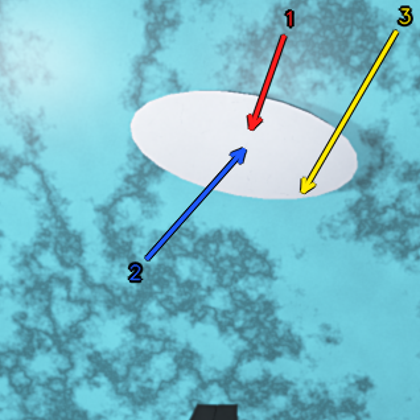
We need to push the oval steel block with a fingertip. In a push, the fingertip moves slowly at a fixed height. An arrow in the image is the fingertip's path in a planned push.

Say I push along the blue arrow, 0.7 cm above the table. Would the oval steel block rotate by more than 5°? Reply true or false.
false
